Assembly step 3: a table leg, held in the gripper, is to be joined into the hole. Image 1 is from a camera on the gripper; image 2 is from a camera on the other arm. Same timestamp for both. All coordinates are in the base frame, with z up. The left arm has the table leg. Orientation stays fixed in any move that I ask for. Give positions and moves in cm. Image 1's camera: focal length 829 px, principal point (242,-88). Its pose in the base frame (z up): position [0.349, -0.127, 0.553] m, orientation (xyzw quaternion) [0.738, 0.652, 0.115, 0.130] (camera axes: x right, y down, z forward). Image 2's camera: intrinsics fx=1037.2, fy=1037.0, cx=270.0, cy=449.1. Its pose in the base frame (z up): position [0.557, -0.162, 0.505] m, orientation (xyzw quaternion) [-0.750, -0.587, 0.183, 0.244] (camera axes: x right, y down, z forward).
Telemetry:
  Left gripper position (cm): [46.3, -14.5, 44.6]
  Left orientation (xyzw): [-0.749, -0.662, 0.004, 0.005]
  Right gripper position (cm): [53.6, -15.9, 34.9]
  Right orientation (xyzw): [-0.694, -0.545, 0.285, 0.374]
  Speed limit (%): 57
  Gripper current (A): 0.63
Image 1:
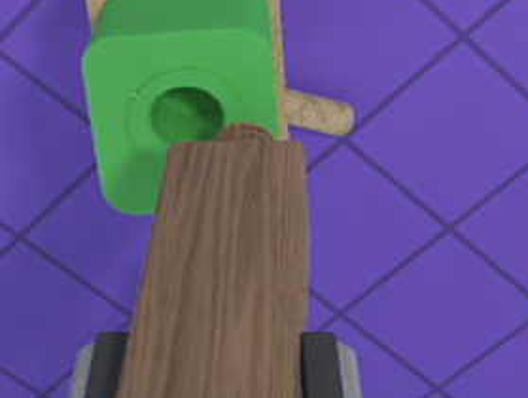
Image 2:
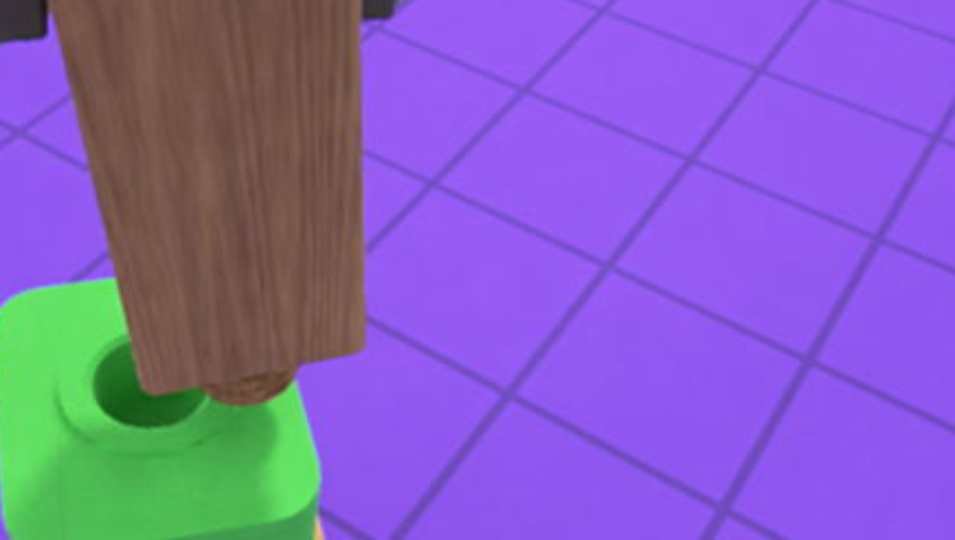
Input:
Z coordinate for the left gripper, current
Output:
44.6 cm
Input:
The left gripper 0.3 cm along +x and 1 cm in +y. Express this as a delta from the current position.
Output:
[0.3, 1.0, 0.0]
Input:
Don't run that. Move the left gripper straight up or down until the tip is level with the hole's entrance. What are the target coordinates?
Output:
[46.3, -14.5, 44.1]
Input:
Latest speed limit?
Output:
57%
